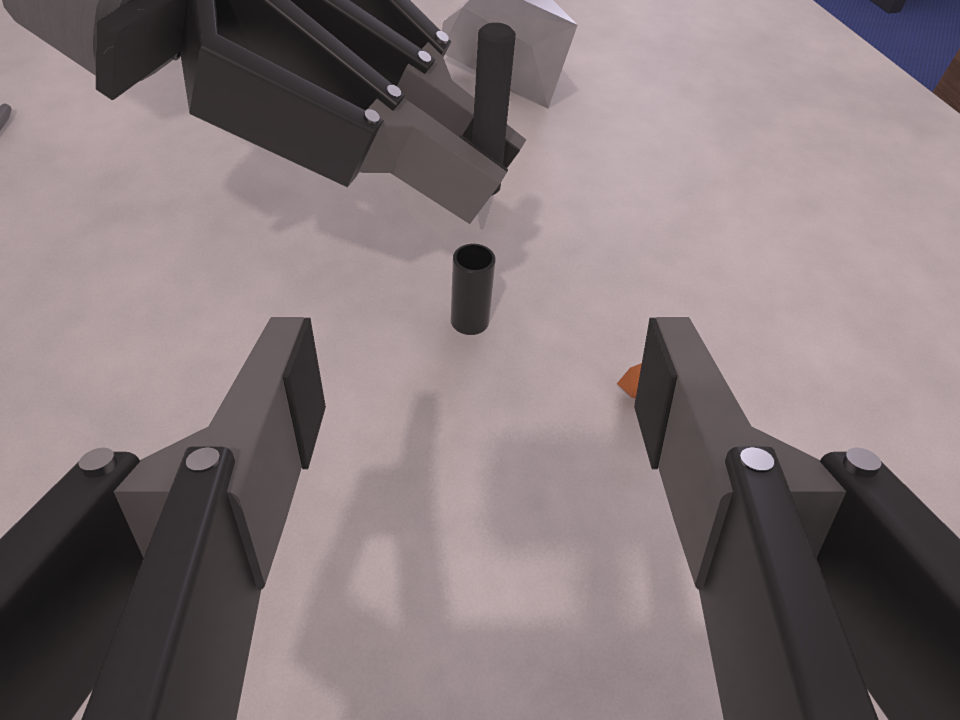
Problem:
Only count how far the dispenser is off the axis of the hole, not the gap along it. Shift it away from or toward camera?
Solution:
Toward

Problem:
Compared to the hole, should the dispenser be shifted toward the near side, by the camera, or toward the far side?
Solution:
Toward the near side, 1.0 mm.

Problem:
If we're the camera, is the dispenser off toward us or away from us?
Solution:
away from us

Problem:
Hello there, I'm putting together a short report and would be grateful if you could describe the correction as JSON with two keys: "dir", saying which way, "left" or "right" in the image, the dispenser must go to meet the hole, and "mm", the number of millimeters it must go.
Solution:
{"dir": "left", "mm": 2.1}

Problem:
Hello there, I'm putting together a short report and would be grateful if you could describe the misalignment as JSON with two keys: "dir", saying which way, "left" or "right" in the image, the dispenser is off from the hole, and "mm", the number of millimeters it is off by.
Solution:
{"dir": "right", "mm": 2.1}

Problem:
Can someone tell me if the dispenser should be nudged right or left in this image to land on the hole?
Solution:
It should be nudged left.
